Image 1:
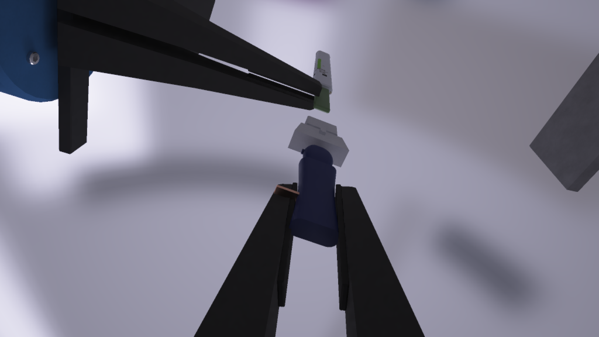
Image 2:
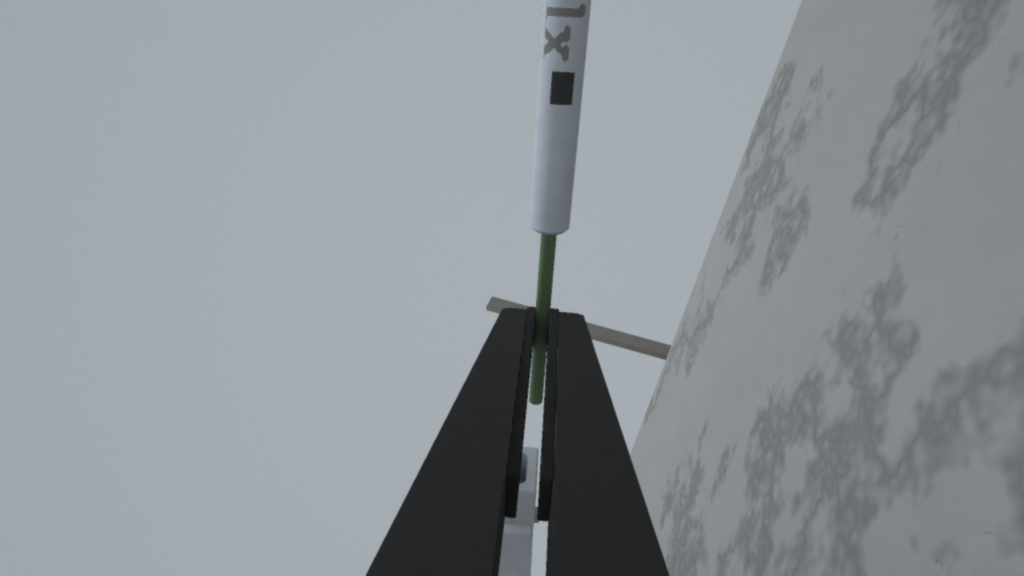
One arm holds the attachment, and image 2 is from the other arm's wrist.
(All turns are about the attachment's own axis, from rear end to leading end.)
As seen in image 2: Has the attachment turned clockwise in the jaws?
no

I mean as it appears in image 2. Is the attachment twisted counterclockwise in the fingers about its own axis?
yes

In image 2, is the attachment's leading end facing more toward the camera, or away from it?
toward

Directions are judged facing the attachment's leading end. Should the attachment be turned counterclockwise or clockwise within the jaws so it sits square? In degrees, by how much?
20 degrees clockwise

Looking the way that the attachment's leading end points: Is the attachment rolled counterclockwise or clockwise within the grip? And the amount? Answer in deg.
20 degrees clockwise
